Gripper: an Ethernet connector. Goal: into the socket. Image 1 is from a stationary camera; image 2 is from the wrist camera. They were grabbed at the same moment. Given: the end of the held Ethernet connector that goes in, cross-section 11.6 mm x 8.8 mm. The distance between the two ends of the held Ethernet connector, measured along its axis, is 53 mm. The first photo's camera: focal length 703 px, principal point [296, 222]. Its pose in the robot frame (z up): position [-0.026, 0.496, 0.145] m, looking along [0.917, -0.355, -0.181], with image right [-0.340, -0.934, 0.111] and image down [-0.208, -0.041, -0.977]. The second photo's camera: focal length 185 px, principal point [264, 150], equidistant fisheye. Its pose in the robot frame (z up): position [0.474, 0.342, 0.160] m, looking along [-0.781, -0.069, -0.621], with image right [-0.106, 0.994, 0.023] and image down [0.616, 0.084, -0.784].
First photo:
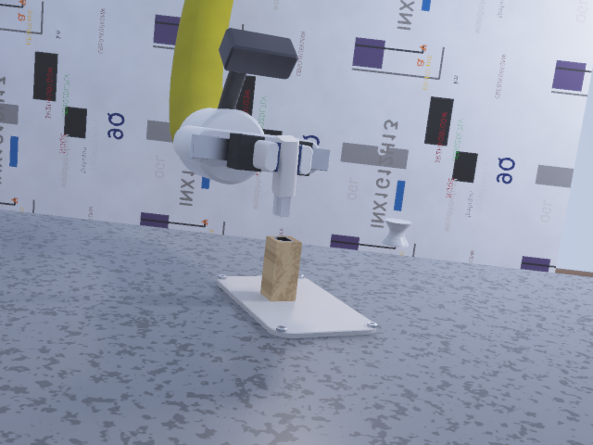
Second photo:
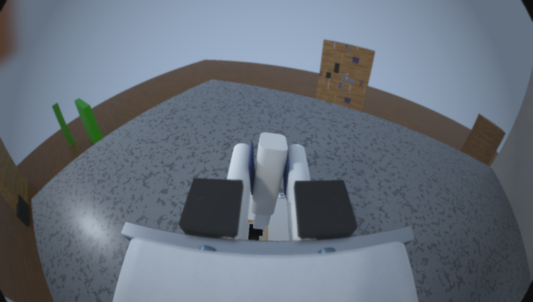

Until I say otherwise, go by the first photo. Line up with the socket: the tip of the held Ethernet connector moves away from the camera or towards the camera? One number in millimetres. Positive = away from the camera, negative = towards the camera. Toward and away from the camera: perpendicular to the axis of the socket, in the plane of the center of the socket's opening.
0
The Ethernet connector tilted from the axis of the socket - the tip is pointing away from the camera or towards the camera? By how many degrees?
away, 11 degrees
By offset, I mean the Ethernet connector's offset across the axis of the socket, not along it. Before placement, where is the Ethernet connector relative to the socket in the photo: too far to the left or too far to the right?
It's too far to the left.
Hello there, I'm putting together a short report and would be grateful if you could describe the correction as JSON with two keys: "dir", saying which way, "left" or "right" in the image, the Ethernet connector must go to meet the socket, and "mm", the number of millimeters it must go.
{"dir": "right", "mm": 4}
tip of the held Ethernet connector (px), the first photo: [281, 214]
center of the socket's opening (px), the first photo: [284, 239]
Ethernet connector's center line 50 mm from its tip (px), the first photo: [287, 143]
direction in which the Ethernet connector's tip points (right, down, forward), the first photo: [-0.09, 0.93, 0.37]
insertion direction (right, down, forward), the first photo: [-0.11, 0.98, 0.18]
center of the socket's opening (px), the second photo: [254, 232]
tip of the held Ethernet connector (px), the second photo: [259, 221]
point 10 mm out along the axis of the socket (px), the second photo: [253, 225]
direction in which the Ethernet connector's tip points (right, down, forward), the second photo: [-0.13, 0.87, 0.48]
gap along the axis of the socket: 17 mm
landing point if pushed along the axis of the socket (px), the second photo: [259, 233]
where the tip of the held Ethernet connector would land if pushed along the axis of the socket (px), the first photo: [278, 238]
